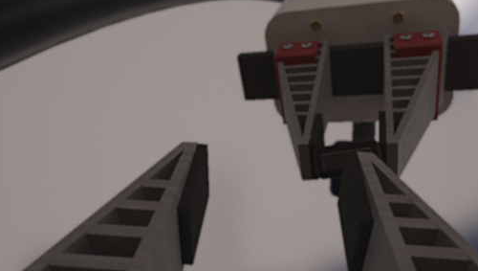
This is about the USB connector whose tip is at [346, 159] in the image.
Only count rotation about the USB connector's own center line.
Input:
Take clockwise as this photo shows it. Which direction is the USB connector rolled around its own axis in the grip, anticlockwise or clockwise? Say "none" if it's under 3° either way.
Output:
anticlockwise
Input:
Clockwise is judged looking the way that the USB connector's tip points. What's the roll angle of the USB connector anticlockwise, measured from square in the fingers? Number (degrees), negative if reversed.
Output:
-8
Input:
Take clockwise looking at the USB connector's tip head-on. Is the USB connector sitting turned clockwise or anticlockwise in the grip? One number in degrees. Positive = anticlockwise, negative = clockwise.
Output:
8
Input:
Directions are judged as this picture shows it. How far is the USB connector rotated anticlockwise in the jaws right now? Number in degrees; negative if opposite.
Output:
8
